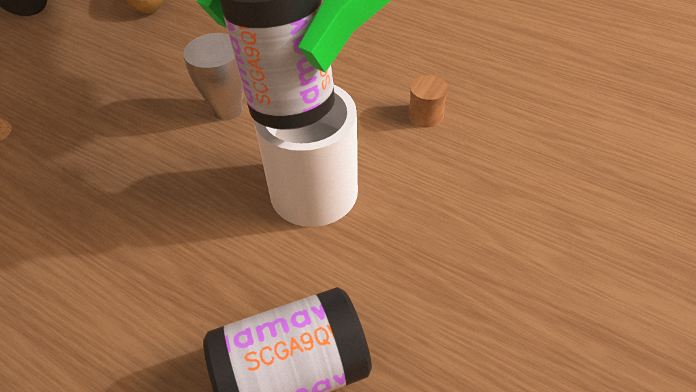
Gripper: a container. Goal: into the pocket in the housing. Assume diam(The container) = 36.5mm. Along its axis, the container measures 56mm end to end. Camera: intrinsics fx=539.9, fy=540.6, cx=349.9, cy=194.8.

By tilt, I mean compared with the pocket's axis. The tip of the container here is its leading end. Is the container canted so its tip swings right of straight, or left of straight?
Right
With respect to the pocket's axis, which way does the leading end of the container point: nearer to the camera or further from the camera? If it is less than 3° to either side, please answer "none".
nearer
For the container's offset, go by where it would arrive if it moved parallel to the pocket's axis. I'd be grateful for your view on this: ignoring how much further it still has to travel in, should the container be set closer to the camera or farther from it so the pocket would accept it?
farther
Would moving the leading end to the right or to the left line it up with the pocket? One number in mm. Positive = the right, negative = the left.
+4.9
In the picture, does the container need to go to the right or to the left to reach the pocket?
It needs to go to the right.
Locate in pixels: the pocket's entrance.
x=305, y=113
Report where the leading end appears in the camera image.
x=292, y=106
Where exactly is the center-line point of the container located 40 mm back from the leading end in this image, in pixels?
x=275, y=17
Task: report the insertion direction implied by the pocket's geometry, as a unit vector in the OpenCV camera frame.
[0.02, 0.63, 0.78]
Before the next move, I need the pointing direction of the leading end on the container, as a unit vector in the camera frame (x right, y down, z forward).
[0.09, 0.72, 0.69]
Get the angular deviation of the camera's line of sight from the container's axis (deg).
56°
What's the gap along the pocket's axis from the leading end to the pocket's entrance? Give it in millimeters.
9.2 mm
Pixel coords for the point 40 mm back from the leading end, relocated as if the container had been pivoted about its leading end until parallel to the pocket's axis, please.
x=281, y=23
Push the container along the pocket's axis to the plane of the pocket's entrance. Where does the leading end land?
x=295, y=122
